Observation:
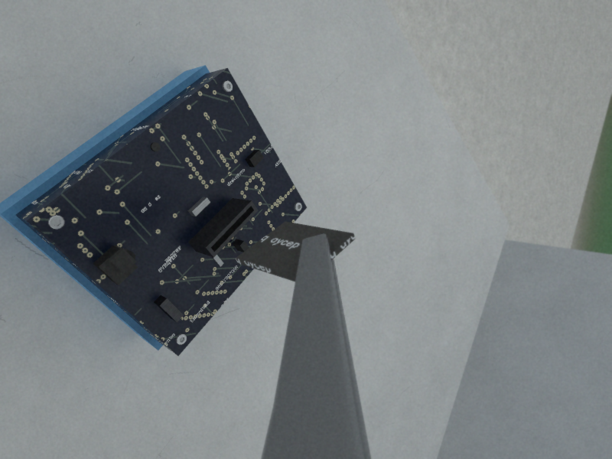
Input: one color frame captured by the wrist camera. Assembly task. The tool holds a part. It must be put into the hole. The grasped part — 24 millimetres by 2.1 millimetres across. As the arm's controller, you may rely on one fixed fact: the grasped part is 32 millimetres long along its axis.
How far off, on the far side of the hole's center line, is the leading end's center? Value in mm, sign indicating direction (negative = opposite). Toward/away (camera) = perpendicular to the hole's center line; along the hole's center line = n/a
-5

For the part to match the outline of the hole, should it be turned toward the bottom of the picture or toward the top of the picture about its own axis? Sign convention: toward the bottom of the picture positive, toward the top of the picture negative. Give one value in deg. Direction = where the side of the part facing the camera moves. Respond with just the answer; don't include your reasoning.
13

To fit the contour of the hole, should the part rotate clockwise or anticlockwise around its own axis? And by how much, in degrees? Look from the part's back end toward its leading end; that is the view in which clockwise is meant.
anticlockwise, 13°

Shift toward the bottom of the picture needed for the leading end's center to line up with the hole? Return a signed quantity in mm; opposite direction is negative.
-2

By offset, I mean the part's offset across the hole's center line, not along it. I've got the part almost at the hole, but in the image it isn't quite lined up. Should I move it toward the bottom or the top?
top
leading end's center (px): [262, 241]
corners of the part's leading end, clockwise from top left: [235, 258], [285, 221], [286, 226], [237, 263]
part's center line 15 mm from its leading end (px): [291, 248]
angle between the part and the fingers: 48°
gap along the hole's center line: 26 mm
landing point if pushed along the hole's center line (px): [220, 231]
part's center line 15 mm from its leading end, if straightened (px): [291, 248]
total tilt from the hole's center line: 0°
